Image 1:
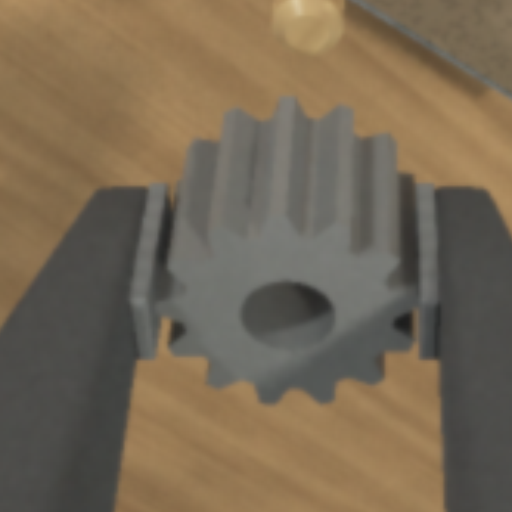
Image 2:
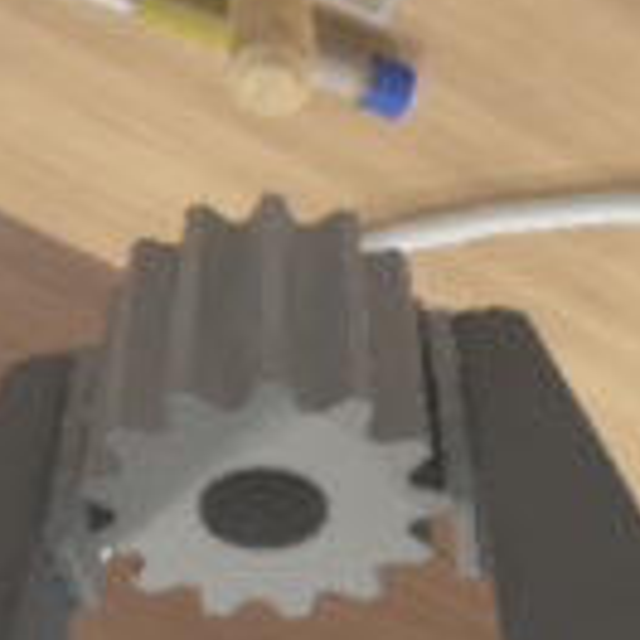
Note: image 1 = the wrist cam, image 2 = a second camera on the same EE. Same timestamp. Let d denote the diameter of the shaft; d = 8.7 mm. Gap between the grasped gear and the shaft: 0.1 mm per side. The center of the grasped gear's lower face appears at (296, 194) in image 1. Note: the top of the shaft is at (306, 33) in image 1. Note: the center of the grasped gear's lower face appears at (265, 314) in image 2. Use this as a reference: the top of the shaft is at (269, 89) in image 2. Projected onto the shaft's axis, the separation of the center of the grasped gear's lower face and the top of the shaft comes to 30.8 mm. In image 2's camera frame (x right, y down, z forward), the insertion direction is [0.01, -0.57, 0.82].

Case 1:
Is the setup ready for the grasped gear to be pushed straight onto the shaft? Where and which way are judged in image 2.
Yes. It's lined up and straight, so push it straight on.
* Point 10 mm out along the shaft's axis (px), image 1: (303, 80)
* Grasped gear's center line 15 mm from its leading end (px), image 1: (289, 293)
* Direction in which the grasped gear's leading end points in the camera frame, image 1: [0.00, -0.63, 0.77]
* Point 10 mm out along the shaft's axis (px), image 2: (268, 151)
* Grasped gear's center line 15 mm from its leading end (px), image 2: (263, 471)
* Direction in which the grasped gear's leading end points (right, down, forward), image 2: [0.01, -0.57, 0.82]
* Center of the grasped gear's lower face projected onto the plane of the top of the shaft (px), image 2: (269, 89)
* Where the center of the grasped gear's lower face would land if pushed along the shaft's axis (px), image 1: (307, 33)

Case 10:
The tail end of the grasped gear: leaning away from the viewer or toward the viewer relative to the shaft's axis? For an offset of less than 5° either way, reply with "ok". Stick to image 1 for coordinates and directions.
ok
